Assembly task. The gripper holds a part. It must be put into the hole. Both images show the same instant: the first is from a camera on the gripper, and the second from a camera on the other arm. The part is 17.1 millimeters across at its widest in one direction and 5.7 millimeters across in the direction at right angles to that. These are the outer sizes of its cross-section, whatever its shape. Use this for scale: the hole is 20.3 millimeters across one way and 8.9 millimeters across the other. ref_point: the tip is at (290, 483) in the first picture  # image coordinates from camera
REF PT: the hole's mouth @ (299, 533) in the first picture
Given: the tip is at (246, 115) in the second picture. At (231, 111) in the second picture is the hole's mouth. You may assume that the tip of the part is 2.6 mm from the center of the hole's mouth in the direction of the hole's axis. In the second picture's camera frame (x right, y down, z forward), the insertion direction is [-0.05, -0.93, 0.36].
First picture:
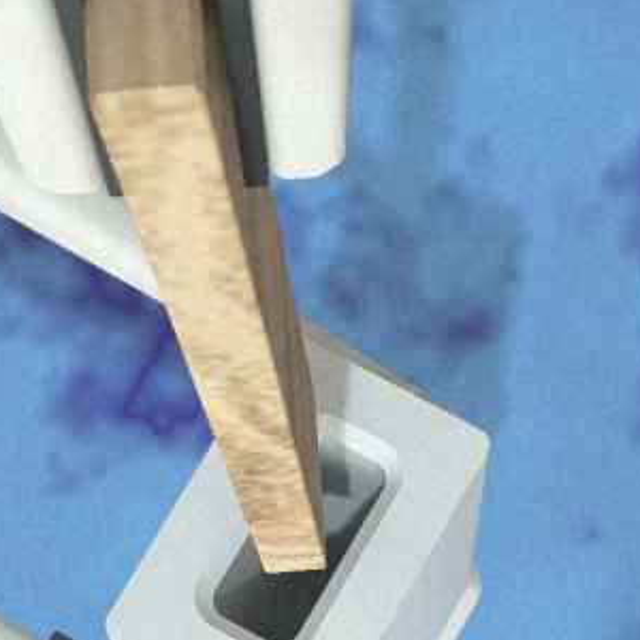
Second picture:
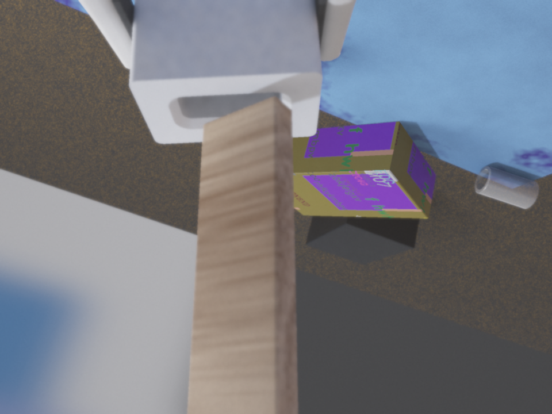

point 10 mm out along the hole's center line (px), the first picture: (294, 498)
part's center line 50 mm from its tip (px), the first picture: (225, 253)
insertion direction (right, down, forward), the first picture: [0.01, 0.21, 0.98]
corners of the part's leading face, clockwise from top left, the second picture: (206, 122), (274, 95), (289, 108), (221, 133)
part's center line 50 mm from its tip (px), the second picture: (241, 395)
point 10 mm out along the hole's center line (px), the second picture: (232, 157)
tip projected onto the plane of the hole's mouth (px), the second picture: (246, 103)
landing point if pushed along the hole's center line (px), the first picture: (291, 492)
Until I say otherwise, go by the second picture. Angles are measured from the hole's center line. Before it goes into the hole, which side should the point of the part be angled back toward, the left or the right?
It should be angled back toward the left.
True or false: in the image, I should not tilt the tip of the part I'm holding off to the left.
False
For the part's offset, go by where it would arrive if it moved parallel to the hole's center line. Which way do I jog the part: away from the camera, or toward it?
away
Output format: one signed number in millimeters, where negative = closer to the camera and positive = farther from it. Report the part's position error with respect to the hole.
-2.8
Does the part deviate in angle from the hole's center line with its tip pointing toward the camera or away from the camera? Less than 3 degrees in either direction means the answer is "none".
none
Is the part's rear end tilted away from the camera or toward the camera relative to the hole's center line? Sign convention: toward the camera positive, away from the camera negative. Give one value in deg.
1.1
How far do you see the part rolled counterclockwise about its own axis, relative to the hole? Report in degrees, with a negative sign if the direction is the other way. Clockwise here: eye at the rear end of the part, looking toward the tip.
33.3
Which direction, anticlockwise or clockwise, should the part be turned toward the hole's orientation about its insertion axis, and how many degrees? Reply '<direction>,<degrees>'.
clockwise,33.3
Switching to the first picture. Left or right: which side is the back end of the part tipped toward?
Left
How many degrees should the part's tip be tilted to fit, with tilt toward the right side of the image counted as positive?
-2.5°
